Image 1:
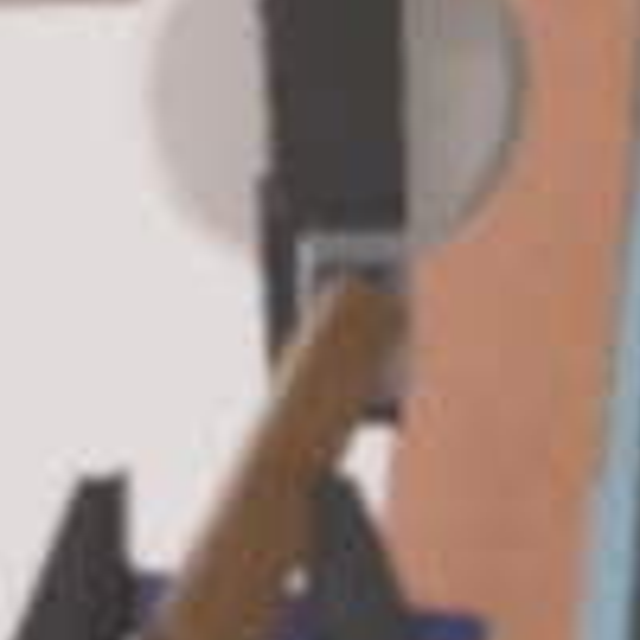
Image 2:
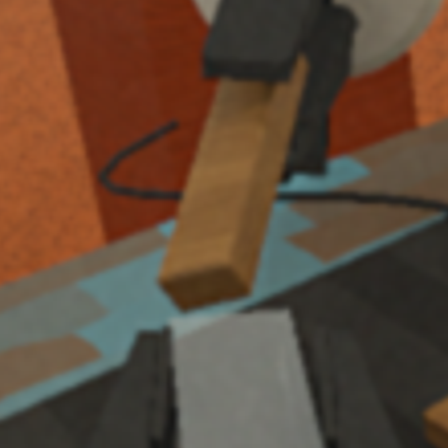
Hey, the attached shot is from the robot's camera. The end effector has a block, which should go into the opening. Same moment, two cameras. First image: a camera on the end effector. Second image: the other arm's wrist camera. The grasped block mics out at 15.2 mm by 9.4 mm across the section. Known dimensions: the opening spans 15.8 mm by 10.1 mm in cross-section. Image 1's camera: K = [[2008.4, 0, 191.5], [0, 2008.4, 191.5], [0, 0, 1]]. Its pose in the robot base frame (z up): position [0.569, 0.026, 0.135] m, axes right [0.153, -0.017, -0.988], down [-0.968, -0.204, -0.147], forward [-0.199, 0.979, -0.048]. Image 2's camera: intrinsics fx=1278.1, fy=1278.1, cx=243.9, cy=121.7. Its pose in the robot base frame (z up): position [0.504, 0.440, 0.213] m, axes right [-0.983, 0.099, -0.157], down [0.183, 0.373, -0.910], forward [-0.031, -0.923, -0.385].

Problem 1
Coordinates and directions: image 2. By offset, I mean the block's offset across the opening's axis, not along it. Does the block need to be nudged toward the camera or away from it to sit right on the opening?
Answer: Away from it
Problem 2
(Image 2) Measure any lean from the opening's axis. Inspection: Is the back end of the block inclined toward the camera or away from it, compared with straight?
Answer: The back end is inclined 13.9° toward the camera.
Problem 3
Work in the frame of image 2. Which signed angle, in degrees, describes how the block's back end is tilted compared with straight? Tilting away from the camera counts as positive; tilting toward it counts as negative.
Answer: -13.9°
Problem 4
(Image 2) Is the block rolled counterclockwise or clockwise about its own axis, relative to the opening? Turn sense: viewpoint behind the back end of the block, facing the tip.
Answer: Clockwise
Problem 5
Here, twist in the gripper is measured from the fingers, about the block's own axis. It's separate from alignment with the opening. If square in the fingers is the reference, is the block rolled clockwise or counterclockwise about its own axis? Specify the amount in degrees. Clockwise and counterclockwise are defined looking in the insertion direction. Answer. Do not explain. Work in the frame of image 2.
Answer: Clockwise, 26.8°
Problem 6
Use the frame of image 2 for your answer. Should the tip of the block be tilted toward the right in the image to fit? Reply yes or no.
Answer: yes
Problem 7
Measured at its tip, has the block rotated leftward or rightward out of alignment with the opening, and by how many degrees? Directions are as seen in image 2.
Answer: Leftward, 18.6°
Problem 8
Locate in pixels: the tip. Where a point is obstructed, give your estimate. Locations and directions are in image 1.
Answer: (348, 331)
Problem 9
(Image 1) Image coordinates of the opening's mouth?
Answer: (358, 324)
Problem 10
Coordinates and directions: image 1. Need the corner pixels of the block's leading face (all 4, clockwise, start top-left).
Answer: (346, 271), (407, 308), (350, 390), (291, 353)
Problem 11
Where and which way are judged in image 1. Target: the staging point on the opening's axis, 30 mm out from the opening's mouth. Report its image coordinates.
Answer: (366, 396)
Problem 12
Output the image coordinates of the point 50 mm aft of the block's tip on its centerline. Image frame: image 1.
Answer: (218, 605)
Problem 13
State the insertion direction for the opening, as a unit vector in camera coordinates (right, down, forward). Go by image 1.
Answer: [0.05, -0.19, 0.98]
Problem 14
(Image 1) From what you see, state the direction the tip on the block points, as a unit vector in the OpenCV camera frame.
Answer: [0.31, -0.46, 0.83]
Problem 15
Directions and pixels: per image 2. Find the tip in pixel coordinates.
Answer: (202, 290)
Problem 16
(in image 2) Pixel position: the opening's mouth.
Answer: (229, 348)
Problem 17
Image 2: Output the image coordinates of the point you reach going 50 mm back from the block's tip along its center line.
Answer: (255, 103)
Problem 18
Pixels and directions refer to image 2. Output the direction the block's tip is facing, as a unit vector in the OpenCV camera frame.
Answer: [-0.19, 0.65, -0.74]
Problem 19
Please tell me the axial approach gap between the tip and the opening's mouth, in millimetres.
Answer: 14.8 mm
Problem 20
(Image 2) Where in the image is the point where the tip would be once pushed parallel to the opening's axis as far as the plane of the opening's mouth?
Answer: (210, 341)
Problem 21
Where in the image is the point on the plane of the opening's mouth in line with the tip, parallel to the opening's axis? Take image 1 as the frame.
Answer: (345, 299)
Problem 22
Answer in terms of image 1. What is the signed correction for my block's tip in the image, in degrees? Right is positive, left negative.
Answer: -15.4°
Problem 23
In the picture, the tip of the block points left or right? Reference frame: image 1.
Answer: right
